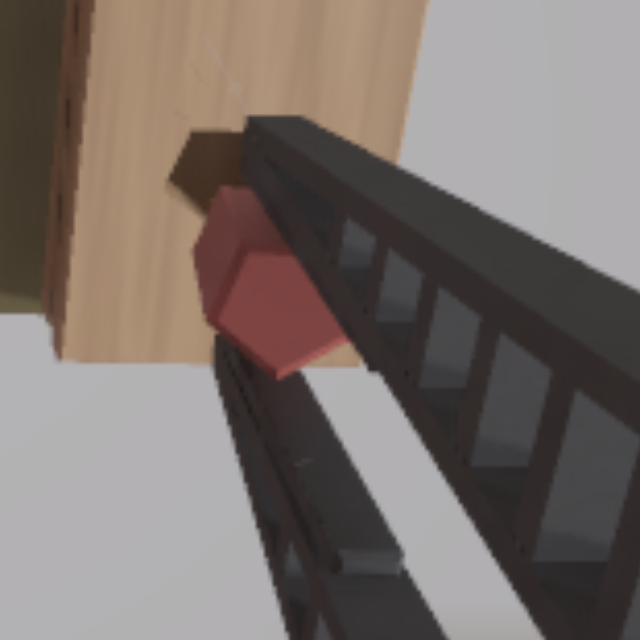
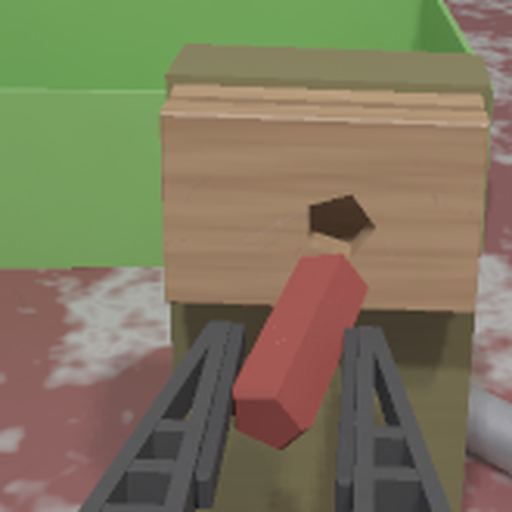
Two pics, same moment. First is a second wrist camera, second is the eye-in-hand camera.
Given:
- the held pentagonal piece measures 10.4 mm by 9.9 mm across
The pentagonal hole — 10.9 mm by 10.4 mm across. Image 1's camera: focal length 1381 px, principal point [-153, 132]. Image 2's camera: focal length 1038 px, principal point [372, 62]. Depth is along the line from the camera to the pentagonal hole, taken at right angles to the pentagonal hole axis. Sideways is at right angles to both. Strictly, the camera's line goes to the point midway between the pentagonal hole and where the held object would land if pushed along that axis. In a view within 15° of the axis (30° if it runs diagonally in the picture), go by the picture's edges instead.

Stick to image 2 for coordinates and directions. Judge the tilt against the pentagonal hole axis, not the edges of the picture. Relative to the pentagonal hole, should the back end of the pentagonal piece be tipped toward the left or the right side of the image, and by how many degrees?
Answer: Toward the right side, 14.4 degrees

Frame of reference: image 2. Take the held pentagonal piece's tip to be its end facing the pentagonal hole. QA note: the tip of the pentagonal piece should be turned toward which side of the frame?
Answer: Left

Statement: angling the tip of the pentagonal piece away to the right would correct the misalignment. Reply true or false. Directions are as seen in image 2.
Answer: false

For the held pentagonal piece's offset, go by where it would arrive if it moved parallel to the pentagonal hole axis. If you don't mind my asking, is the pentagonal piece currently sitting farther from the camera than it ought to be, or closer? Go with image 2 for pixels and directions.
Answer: farther

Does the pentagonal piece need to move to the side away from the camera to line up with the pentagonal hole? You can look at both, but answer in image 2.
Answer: No

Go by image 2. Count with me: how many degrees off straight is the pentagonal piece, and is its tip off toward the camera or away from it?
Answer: 13.2 degrees, toward the camera.
